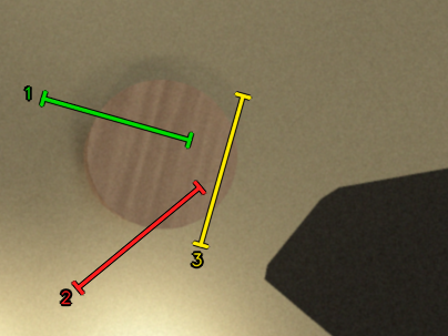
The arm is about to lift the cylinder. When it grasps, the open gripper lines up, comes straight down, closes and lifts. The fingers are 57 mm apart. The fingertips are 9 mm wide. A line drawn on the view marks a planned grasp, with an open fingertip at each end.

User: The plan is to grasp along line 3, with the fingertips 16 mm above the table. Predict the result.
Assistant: A finger catches its edge, and pushes it aside.
